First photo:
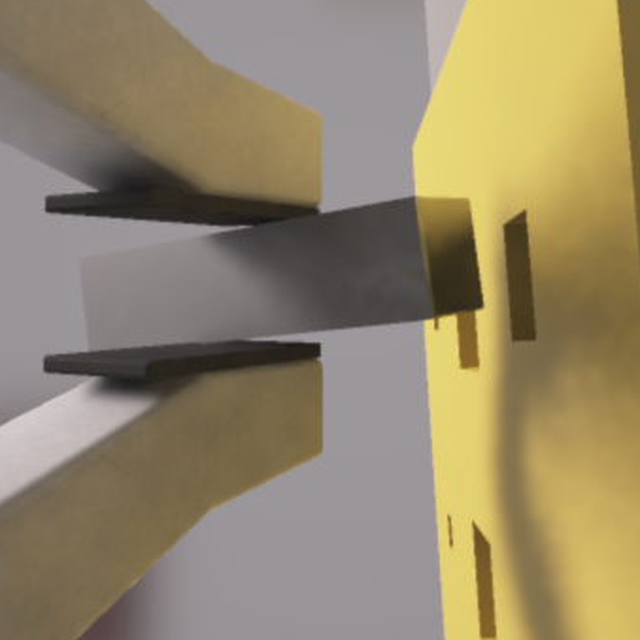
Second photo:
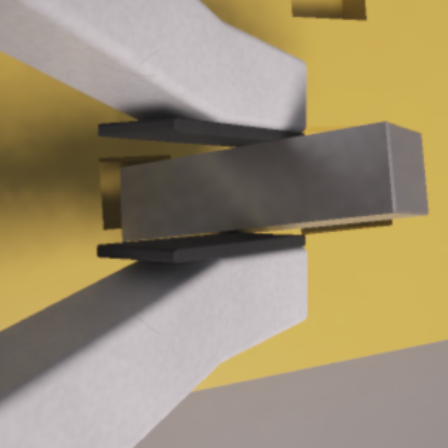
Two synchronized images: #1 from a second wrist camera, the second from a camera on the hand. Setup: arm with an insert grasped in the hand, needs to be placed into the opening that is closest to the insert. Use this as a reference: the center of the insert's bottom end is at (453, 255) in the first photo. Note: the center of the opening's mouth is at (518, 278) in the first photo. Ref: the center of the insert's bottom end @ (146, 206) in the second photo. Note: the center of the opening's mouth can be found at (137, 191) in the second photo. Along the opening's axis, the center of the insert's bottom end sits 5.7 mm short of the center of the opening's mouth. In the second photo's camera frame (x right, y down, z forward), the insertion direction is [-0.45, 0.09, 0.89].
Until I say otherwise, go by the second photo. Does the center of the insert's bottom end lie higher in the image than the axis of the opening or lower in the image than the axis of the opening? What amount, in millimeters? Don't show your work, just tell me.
lower, 2.5 mm

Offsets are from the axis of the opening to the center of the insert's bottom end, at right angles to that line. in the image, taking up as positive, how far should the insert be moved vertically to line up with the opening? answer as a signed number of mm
+2.5 mm

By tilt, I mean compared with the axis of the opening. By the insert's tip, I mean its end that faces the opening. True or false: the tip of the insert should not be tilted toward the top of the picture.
False

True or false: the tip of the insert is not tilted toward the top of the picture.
True

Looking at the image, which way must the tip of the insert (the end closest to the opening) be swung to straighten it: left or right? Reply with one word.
right

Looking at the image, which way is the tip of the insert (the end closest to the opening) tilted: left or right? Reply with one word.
left

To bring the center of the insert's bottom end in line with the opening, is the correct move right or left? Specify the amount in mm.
left, 0.1 mm

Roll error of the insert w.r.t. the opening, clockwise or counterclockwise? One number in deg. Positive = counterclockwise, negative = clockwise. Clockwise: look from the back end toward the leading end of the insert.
-4

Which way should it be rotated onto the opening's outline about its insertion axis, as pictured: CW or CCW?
CCW
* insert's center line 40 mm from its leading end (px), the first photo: (136, 300)
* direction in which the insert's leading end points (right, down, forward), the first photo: [0.83, -0.14, -0.54]
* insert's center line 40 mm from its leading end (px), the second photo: (387, 173)
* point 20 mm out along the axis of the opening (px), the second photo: (170, 184)
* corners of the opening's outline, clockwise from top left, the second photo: (98, 157), (170, 154), (175, 223), (103, 230)
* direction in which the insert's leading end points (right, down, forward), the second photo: [-0.86, 0.13, 0.49]
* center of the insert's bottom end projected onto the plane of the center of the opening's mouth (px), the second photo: (137, 207)
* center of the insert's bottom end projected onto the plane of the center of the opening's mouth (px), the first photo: (516, 251)
